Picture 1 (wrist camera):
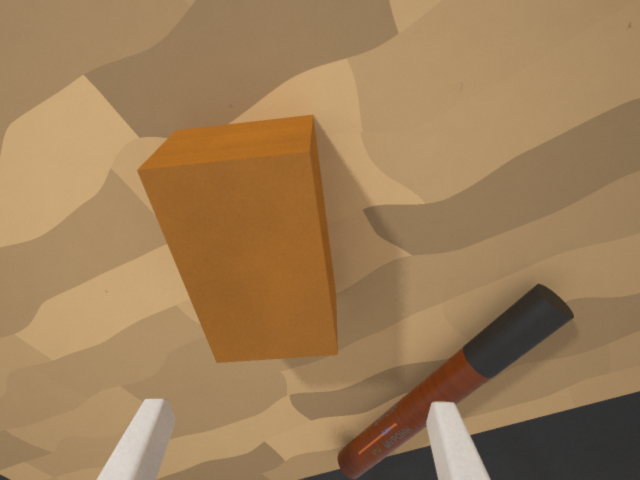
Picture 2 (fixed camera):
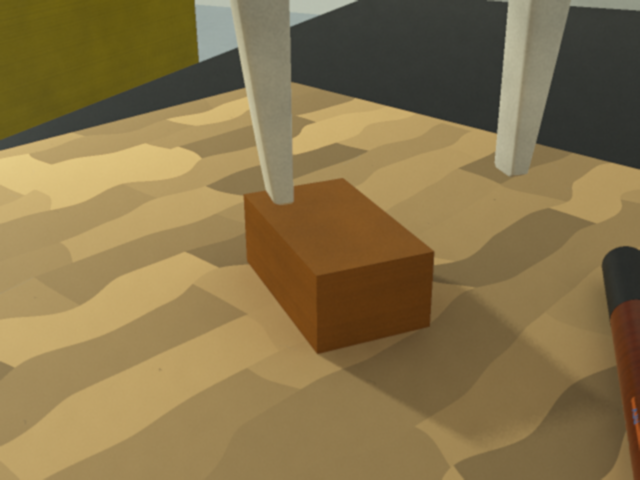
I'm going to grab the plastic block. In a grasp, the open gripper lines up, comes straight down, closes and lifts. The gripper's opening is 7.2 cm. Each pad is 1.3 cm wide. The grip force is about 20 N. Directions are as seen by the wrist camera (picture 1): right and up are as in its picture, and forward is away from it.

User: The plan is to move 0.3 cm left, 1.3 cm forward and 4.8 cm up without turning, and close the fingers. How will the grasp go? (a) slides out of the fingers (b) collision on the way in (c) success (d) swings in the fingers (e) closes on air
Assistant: c

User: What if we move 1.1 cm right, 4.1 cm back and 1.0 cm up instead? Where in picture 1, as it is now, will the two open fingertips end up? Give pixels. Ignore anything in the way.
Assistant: (144, 457) and (559, 463)

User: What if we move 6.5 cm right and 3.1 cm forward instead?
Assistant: (384, 372) and (585, 374)

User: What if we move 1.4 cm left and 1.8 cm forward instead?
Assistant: (149, 385) and (368, 387)

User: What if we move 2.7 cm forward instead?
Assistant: (200, 376) and (407, 378)
